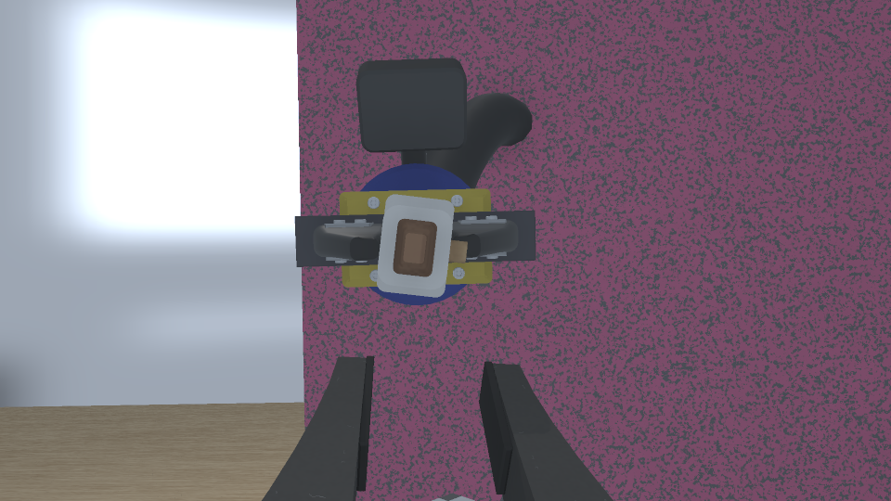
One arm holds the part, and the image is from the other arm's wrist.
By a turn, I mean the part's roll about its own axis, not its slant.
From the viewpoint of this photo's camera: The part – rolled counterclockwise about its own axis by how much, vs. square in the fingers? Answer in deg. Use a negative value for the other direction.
-8

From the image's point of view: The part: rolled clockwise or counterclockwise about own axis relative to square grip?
clockwise

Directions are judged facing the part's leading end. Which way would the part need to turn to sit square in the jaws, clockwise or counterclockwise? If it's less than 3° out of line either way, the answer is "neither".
counterclockwise

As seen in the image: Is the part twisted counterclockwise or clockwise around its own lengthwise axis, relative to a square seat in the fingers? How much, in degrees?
clockwise, 8°
